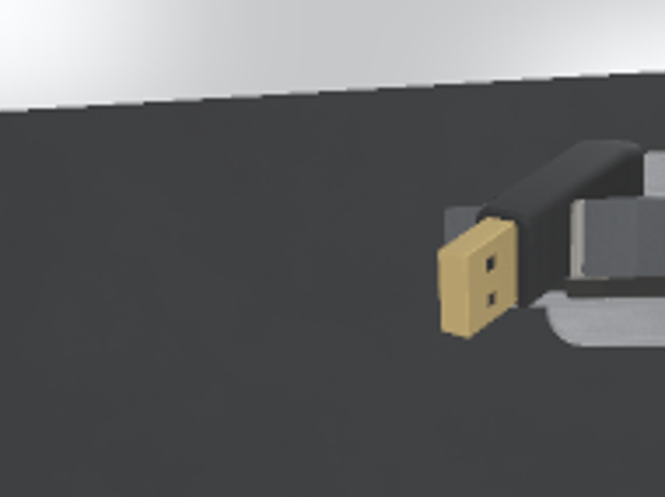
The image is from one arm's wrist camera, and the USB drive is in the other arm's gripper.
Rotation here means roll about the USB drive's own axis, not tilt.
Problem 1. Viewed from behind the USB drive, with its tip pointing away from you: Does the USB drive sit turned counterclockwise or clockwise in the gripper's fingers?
counterclockwise
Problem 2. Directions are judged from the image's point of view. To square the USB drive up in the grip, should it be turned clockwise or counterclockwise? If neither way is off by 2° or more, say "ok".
counterclockwise
